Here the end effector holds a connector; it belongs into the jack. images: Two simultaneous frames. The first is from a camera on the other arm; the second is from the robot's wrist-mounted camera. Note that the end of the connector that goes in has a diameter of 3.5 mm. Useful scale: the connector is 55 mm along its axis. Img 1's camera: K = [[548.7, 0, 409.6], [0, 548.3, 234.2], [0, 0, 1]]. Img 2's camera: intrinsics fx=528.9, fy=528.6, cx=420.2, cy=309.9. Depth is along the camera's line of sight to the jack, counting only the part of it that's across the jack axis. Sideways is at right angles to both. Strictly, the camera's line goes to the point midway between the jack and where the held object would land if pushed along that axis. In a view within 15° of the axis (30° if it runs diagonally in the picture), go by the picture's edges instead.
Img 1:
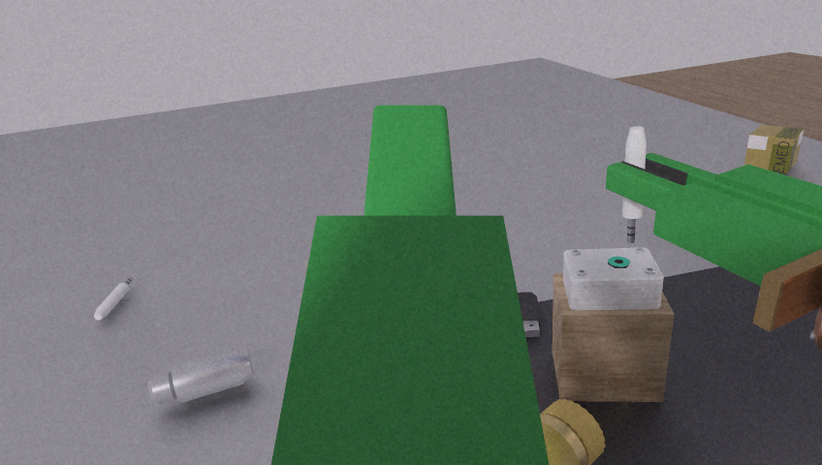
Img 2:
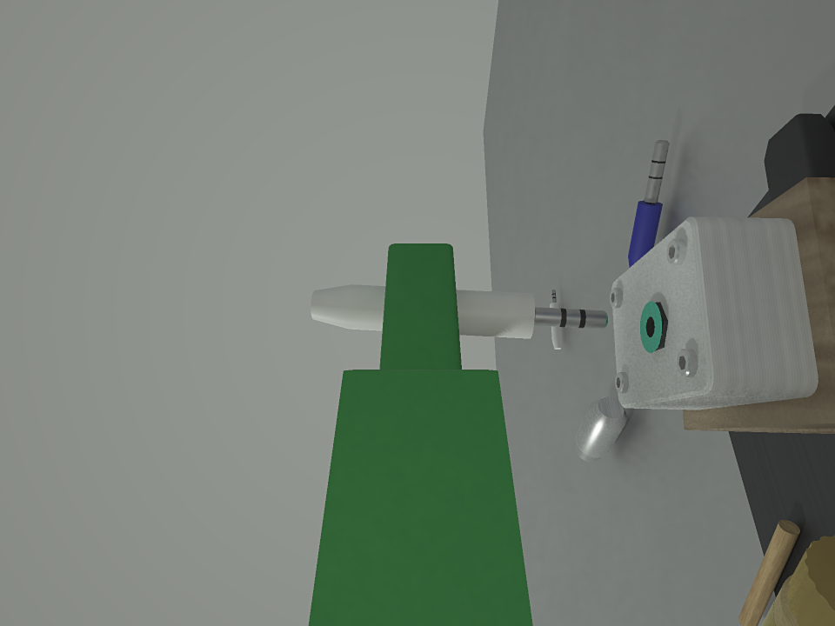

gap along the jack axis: 10 mm
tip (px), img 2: x=606, y=320
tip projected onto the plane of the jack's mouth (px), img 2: x=660, y=321
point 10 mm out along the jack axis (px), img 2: x=599, y=325
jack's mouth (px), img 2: x=650, y=327
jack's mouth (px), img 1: x=618, y=261
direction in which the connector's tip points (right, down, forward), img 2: [1.00, 0.05, -0.04]
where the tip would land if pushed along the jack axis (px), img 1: x=629, y=261
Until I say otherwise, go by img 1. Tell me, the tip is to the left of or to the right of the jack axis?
right
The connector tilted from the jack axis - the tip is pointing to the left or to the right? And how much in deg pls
1° right
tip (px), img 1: x=630, y=242
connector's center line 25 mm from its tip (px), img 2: x=472, y=313
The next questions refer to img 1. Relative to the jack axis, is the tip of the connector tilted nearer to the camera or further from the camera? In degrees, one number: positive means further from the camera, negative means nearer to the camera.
-2
